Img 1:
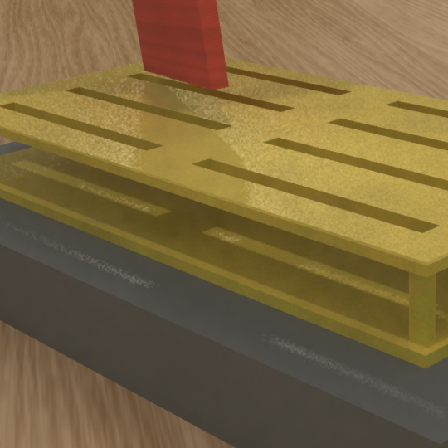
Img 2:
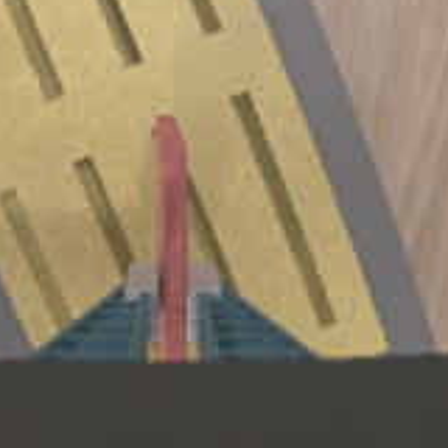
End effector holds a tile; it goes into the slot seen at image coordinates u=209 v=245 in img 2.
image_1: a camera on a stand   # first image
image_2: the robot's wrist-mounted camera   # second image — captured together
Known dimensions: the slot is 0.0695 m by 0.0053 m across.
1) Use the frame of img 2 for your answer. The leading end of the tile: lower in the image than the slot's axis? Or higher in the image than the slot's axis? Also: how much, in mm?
1 mm higher
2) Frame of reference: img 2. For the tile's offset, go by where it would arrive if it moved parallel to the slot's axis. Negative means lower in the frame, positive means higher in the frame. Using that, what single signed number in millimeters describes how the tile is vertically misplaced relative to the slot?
+1 mm
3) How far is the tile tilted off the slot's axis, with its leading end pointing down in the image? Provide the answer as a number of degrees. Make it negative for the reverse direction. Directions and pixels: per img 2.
-7
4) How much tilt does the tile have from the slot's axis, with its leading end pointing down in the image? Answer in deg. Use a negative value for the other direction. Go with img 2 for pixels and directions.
-7
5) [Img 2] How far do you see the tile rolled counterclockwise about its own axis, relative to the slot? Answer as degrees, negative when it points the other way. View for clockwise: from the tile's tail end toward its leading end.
-22
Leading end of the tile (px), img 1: [182, 78]
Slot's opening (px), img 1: [142, 107]
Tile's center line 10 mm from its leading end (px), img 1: [176, 41]
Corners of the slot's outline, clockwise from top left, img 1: [64, 90], [79, 87], [232, 125], [216, 130]
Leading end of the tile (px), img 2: [165, 245]
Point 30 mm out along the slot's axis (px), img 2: [215, 270]
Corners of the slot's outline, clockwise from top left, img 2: [150, 129], [168, 121], [264, 353], [246, 360]
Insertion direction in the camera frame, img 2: [-0.02, -0.17, 0.98]
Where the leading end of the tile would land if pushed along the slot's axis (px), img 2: [165, 240]
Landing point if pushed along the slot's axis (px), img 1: [184, 102]
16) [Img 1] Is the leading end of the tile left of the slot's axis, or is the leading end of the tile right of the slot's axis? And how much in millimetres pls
12 mm right
